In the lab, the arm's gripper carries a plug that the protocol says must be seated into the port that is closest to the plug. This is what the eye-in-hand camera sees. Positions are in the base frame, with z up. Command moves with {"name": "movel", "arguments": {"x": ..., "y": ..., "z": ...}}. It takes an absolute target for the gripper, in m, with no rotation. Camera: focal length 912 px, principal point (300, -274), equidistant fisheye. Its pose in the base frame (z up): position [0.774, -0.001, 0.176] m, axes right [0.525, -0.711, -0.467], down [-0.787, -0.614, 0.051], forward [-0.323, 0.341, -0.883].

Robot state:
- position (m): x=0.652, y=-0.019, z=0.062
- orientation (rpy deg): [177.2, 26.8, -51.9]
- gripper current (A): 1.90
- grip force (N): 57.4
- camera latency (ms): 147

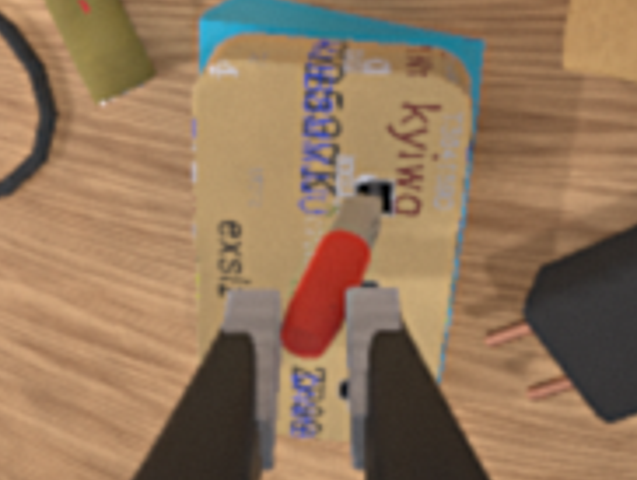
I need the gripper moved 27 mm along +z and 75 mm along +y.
{"name": "movel", "arguments": {"x": 0.652, "y": 0.056, "z": 0.089}}

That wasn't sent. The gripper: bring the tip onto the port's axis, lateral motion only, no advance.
{"name": "movel", "arguments": {"x": 0.649, "y": -0.023, "z": 0.062}}
